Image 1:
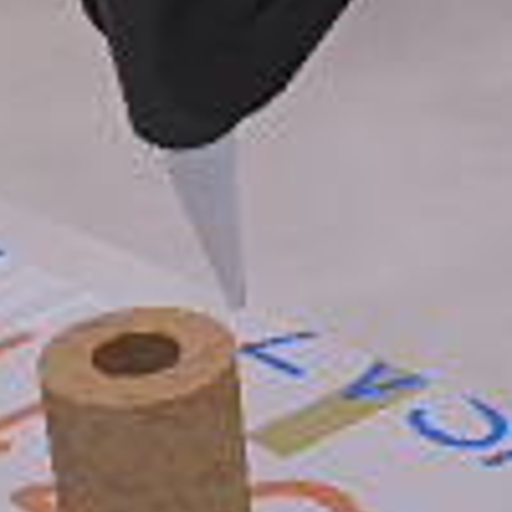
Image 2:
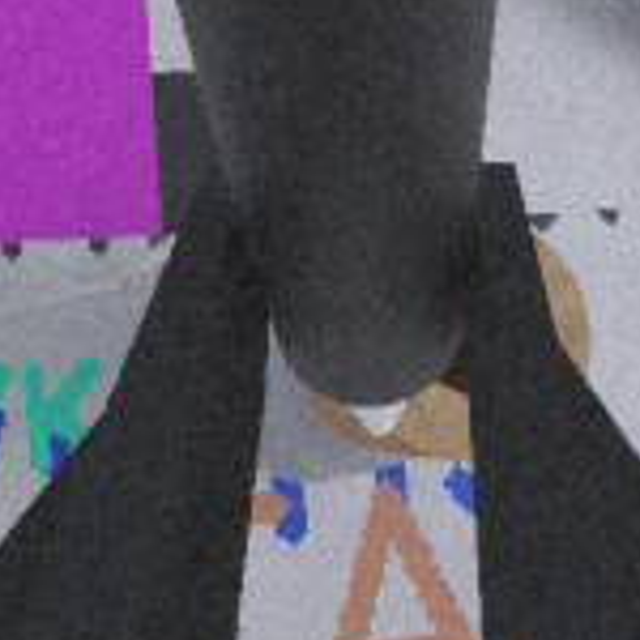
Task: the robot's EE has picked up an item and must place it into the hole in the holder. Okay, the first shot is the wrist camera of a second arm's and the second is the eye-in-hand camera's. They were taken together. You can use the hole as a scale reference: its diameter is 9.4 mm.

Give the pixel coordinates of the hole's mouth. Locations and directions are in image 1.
[136, 354]

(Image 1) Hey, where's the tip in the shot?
[237, 303]

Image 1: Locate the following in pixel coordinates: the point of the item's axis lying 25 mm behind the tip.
[190, 116]

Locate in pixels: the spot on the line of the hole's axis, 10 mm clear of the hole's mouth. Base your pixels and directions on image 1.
[125, 267]

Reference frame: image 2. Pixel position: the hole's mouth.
[473, 337]

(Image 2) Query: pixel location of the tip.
[379, 424]

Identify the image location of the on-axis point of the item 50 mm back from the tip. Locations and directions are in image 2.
[350, 129]

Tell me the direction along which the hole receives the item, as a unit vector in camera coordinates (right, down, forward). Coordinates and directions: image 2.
[-0.25, 0.22, 0.94]

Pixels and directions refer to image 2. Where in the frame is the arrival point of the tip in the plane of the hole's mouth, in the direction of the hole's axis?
[360, 423]

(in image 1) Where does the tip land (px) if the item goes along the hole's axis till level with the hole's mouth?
[243, 367]

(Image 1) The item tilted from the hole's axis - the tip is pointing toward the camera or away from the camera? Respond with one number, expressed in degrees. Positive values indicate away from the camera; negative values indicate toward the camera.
19

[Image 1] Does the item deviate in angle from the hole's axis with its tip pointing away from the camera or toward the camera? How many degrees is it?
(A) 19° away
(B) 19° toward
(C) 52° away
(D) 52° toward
A

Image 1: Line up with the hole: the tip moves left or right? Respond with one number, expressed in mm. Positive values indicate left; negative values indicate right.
10.6

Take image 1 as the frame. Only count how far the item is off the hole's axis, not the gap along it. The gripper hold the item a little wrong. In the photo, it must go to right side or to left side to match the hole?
Left side

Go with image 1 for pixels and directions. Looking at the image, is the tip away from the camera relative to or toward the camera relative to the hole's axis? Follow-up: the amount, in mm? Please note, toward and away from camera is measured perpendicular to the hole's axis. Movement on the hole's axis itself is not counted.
Toward, 5.1 mm

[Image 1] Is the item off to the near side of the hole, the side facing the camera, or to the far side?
near
